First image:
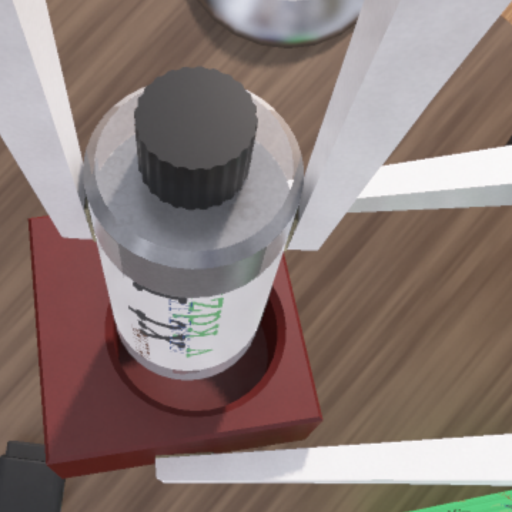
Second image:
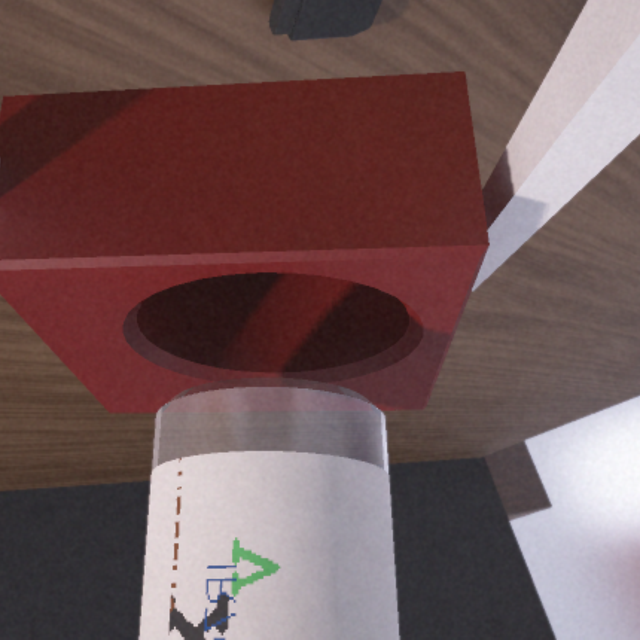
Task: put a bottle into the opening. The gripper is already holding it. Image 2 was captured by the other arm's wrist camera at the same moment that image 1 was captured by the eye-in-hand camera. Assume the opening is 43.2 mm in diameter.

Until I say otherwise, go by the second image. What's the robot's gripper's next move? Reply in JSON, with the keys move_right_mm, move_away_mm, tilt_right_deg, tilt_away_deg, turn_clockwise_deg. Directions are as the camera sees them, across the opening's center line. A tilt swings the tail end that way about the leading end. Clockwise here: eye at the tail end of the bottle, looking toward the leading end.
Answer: {"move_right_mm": 0.3, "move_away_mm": -2.5, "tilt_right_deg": 0, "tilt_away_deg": 0, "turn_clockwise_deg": 0}
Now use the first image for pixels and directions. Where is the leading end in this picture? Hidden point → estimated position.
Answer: [186, 311]
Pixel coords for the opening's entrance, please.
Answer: [195, 325]
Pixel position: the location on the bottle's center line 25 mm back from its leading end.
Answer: [188, 272]
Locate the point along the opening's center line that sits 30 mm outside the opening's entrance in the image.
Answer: [199, 283]
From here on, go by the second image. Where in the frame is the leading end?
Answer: [270, 409]
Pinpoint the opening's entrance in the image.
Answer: [272, 339]
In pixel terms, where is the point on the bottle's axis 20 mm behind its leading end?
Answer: [269, 544]
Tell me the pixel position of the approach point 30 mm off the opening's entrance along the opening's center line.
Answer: [271, 536]
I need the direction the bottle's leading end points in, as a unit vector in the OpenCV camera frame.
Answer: [0.02, -0.90, 0.44]
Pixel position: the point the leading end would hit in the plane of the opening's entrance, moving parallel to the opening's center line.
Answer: [270, 345]
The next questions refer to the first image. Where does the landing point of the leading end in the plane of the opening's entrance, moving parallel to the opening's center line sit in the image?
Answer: [186, 325]
